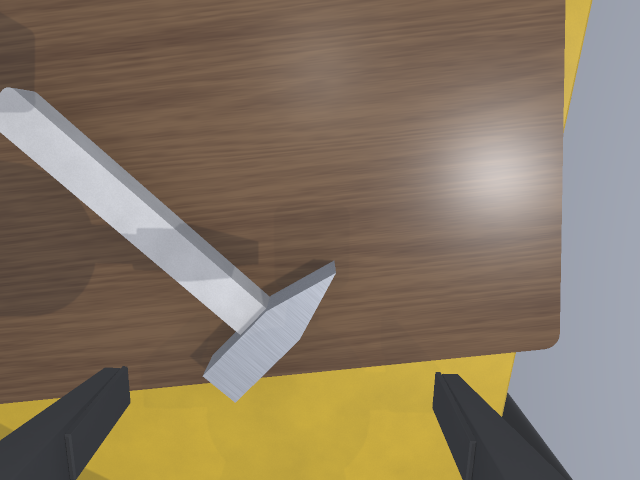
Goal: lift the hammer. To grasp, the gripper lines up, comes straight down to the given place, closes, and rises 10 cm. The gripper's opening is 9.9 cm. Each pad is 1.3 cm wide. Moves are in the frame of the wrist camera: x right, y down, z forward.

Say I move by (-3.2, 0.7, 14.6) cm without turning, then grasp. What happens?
It's held firmly, and lifts cleanly.

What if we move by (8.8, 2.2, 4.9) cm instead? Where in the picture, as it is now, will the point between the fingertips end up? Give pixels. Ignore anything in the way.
(492, 400)

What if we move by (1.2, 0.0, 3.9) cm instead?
(320, 355)

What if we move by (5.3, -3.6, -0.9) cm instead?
(454, 278)

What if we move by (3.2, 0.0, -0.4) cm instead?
(383, 391)
